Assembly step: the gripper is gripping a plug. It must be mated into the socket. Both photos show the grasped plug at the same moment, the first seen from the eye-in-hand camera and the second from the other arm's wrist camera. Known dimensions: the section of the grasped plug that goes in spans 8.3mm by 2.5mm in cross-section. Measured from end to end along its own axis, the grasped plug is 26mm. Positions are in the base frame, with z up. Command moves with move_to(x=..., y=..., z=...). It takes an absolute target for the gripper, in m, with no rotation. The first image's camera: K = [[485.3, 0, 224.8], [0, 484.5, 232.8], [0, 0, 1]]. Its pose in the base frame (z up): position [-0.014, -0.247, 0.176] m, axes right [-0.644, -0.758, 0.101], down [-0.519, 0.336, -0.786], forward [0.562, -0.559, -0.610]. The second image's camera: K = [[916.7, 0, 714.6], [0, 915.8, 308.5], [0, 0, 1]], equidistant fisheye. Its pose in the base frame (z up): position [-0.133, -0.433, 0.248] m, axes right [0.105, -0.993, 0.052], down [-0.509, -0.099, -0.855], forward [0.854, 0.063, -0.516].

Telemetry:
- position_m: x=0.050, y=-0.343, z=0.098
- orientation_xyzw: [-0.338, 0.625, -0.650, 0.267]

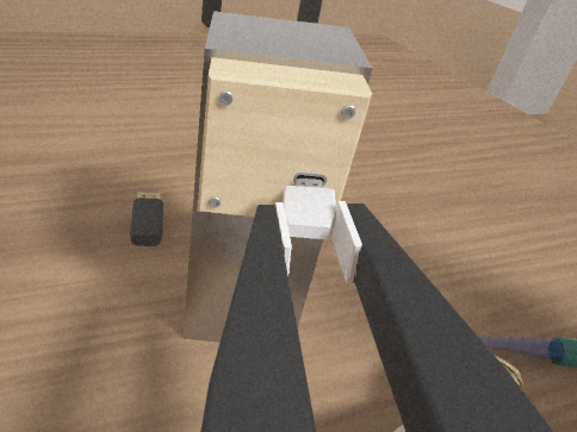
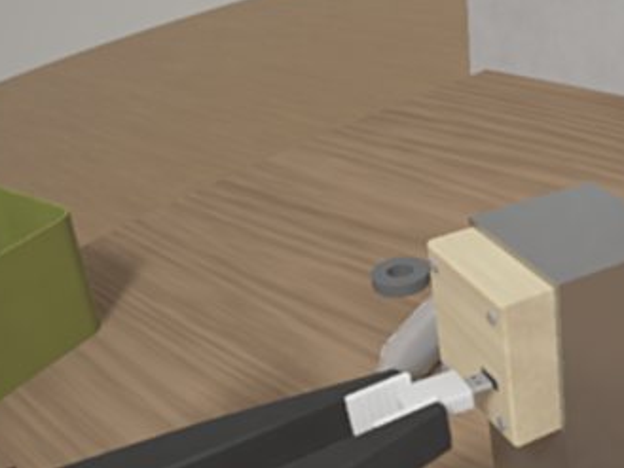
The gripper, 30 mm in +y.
move_to(x=0.050, y=-0.313, z=0.098)
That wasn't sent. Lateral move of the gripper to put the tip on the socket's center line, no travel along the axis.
move_to(x=0.050, y=-0.343, z=0.098)
